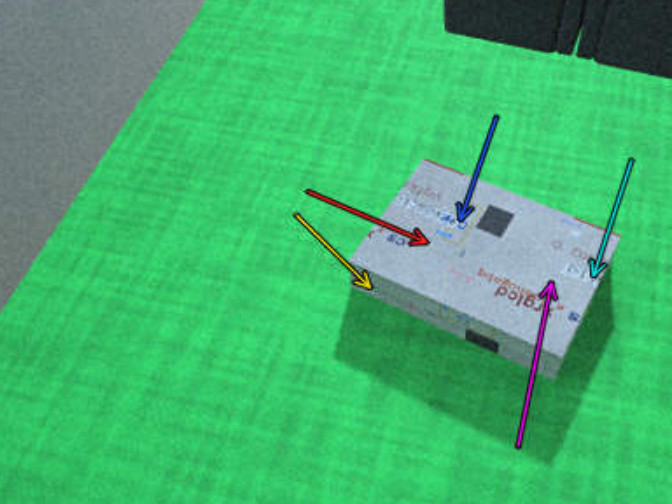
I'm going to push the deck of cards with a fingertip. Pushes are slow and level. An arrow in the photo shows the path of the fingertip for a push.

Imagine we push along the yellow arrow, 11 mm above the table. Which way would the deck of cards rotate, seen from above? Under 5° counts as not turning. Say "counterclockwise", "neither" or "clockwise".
counterclockwise
